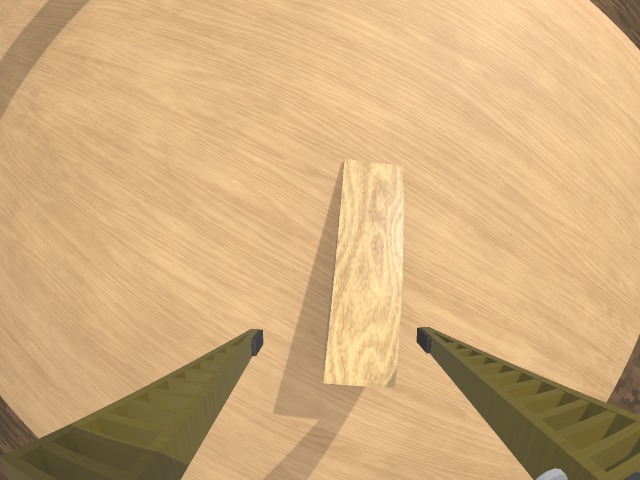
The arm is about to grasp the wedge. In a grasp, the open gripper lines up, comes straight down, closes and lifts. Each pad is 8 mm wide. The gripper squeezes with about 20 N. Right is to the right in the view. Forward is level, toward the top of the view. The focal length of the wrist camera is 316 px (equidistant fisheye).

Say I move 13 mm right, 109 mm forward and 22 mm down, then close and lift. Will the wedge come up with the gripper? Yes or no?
No
